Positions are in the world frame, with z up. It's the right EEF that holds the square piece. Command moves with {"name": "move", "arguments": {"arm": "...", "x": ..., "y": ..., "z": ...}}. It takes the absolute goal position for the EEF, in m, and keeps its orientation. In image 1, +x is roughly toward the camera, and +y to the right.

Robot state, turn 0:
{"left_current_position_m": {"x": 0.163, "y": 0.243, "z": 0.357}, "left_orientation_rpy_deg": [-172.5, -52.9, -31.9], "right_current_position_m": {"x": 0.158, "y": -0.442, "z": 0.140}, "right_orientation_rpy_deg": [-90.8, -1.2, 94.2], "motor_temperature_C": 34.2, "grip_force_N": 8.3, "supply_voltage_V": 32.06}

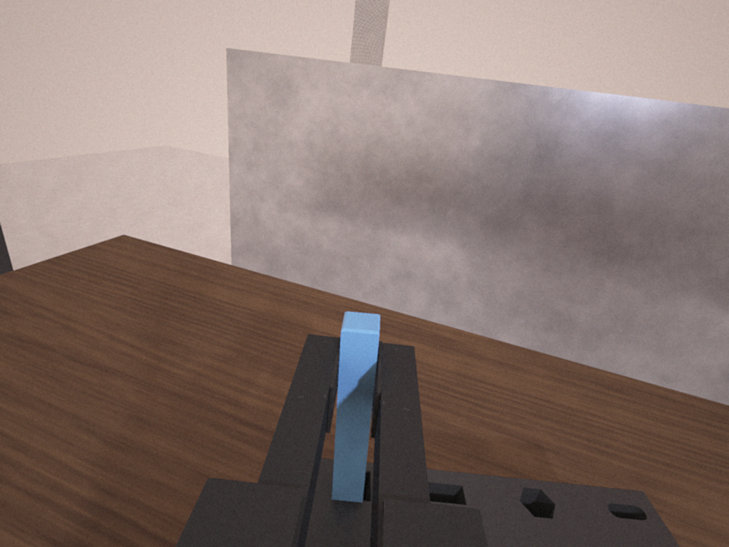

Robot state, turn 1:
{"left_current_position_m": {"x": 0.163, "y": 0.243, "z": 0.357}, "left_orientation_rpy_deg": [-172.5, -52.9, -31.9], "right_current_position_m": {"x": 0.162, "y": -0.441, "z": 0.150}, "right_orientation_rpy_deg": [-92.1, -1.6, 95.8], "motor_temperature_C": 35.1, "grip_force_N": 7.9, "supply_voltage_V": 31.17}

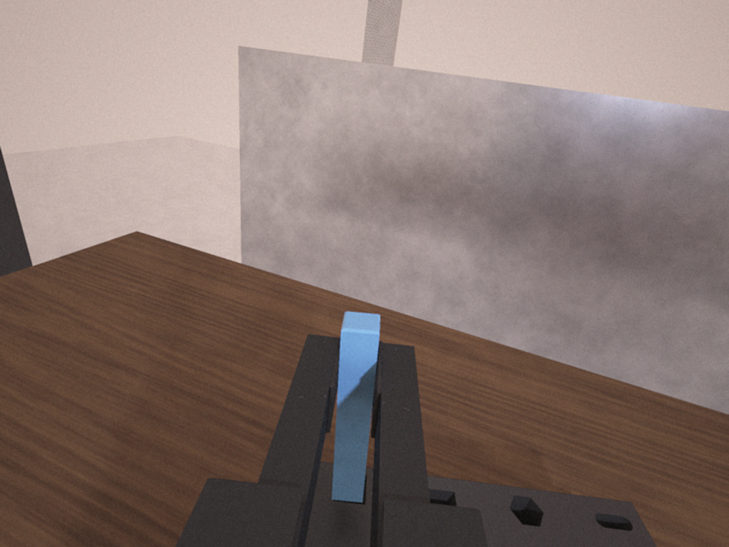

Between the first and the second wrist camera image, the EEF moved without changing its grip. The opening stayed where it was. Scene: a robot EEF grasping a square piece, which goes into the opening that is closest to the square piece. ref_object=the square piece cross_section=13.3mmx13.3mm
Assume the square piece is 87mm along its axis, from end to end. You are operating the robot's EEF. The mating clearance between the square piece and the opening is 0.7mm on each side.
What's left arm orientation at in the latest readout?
[-172.5, -52.9, -31.9]
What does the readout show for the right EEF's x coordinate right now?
0.162
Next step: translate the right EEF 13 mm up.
{"name": "move", "arguments": {"arm": "right", "x": 0.162, "y": -0.441, "z": 0.163}}
